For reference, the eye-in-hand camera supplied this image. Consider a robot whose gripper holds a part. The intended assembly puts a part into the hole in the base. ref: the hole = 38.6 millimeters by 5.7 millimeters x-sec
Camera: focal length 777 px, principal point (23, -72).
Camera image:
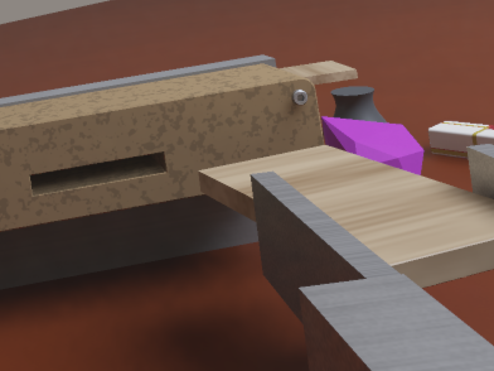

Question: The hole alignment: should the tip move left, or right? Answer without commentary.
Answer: Left

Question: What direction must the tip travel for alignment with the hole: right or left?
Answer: Left

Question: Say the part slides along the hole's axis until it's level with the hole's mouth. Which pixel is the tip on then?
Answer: (243, 153)

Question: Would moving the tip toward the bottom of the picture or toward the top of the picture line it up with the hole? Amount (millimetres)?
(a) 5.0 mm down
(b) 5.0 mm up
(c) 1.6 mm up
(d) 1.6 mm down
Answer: a

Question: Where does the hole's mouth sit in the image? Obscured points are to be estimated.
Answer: (98, 173)

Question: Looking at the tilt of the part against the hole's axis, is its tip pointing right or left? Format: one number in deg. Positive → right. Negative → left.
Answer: -10.0

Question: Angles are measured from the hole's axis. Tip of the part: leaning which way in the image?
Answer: Left

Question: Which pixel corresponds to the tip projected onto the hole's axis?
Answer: (108, 190)

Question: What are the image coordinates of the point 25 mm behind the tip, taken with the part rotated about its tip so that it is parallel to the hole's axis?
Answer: (304, 195)

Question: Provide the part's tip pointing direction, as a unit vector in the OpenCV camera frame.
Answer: [-0.25, 0.07, 0.97]

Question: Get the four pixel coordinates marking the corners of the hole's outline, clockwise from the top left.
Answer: (29, 175), (163, 152), (166, 172), (32, 195)

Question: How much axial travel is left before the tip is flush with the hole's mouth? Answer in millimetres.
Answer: 15.7 mm

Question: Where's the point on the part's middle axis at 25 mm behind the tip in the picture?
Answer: (322, 191)

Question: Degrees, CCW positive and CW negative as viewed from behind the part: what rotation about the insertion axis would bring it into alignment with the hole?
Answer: 1.8°

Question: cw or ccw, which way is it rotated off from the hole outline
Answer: cw

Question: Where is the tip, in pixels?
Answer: (264, 167)

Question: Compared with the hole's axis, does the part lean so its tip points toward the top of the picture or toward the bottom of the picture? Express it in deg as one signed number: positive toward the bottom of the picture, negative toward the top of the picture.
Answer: 1.4

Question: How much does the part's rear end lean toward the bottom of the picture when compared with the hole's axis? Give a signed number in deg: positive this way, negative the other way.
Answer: -1.4
